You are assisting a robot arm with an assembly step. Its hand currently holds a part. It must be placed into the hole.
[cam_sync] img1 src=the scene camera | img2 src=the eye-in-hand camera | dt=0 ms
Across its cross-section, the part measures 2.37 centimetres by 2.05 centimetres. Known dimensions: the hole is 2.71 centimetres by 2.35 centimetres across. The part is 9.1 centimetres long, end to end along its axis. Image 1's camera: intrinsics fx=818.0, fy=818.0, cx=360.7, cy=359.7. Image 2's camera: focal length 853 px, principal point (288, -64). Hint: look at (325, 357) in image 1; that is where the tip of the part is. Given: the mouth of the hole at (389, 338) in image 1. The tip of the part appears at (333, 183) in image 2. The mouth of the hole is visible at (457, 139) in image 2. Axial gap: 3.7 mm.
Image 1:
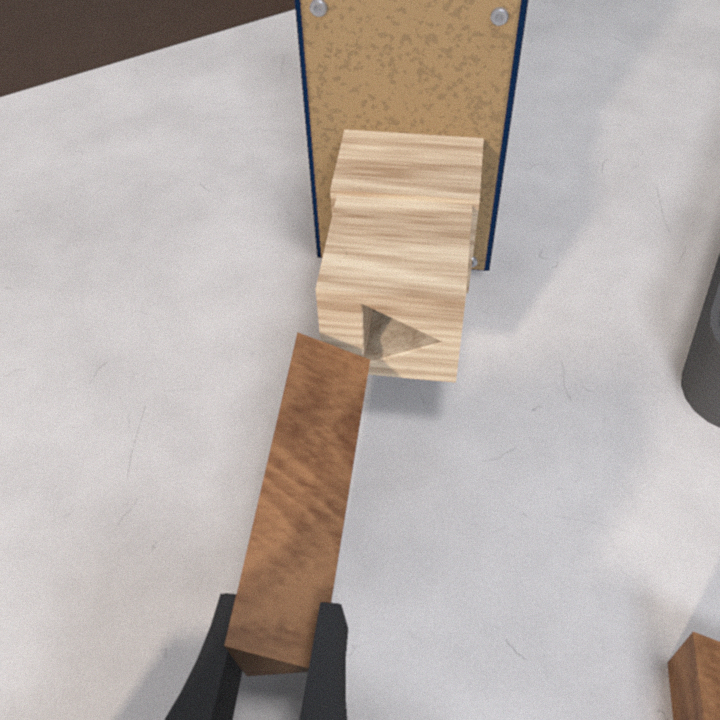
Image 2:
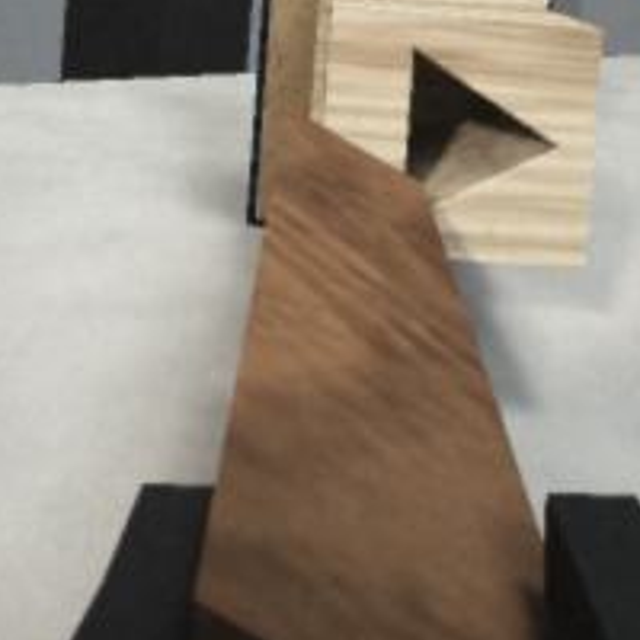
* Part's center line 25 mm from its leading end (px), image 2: (334, 251)

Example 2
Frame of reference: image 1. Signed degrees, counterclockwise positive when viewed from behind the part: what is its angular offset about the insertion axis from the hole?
+4.3

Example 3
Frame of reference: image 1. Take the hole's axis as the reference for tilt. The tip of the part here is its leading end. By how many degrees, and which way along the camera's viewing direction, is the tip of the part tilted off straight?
1.9° toward the camera

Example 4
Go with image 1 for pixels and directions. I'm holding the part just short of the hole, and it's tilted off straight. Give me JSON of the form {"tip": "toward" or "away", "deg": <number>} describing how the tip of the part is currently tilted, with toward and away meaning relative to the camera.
{"tip": "toward", "deg": 1.9}
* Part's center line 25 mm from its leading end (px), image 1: (311, 427)

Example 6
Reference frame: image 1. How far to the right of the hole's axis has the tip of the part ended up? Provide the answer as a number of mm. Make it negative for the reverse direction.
-17.8

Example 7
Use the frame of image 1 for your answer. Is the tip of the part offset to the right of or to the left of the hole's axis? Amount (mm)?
17.8 mm left
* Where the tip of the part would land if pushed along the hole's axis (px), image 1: (327, 348)

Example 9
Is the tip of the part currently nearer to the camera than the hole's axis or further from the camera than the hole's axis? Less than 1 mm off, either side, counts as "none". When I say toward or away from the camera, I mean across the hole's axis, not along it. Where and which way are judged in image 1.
Further
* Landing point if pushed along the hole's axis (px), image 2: (333, 176)
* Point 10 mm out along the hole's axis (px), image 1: (385, 364)
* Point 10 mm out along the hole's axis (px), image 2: (468, 157)
